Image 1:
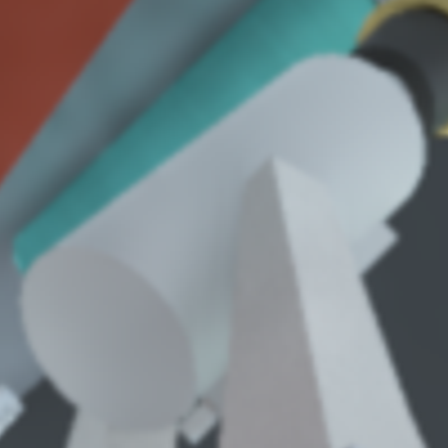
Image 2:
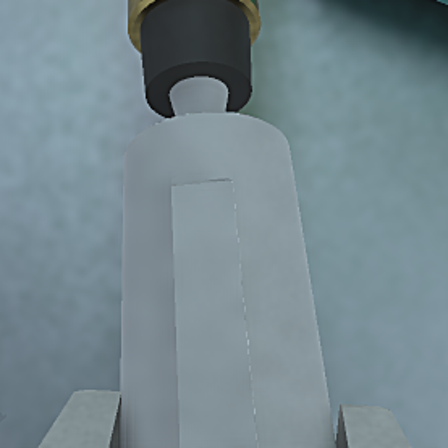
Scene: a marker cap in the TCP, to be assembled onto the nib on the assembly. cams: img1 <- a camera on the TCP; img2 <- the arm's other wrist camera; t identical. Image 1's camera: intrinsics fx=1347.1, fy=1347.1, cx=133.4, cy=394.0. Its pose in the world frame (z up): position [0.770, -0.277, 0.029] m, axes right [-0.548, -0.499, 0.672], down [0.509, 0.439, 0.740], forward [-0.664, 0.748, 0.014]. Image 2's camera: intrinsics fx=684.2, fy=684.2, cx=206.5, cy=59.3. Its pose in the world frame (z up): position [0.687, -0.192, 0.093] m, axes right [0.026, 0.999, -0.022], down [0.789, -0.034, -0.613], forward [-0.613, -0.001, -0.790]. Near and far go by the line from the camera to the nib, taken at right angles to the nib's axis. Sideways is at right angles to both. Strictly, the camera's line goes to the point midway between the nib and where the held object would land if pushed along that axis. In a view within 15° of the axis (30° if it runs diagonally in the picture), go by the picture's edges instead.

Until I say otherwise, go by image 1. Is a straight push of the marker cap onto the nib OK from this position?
Yes. It's lined up and straight, so slide it straight on.
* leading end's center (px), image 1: (344, 137)
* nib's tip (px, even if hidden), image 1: (354, 124)
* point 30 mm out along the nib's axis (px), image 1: (207, 252)
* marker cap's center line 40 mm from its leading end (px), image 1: (132, 320)
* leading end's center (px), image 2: (206, 155)
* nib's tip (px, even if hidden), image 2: (201, 140)
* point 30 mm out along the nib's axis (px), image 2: (221, 436)
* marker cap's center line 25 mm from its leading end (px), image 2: (224, 400)
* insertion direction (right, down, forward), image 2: [-0.06, -0.79, 0.61]
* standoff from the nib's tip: 2.2 mm
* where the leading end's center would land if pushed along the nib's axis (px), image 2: (205, 138)
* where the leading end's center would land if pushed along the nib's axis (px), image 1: (354, 128)

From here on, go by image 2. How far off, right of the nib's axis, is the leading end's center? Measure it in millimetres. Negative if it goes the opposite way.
0.4
